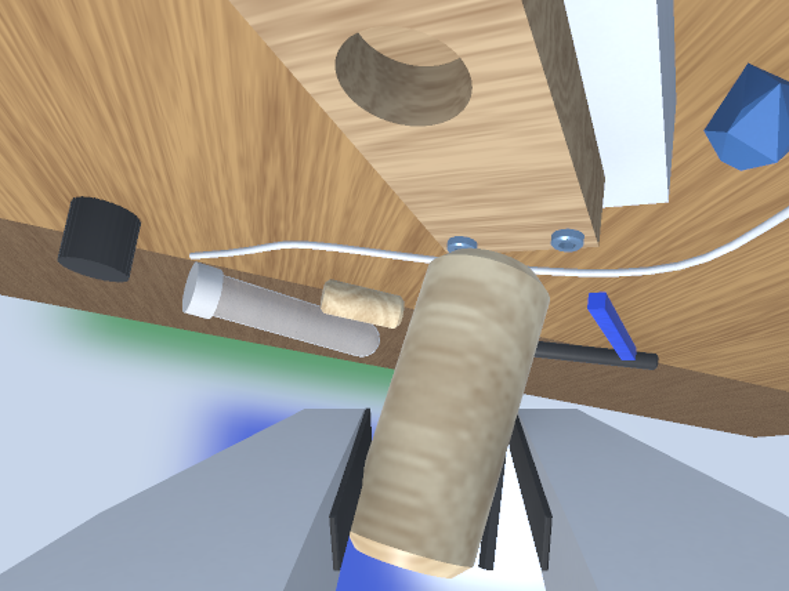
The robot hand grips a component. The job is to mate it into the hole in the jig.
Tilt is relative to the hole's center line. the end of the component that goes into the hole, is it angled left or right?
right

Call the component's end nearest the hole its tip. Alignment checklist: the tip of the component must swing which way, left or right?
left

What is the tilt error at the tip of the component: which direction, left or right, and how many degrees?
Right, 10°

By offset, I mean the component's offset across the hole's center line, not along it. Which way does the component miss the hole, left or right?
right

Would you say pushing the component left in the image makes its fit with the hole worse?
No
